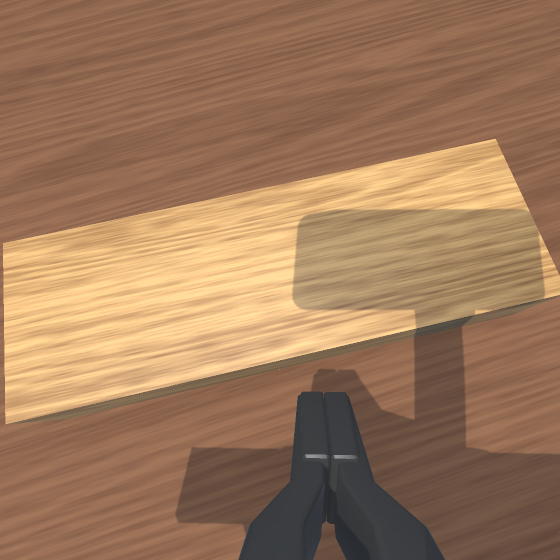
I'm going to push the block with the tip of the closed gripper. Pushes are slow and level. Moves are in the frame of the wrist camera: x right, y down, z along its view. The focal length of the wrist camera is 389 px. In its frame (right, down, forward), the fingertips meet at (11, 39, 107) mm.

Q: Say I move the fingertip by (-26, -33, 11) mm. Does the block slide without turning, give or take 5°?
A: No

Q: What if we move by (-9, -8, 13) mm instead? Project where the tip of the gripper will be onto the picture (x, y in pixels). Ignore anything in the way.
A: (288, 381)
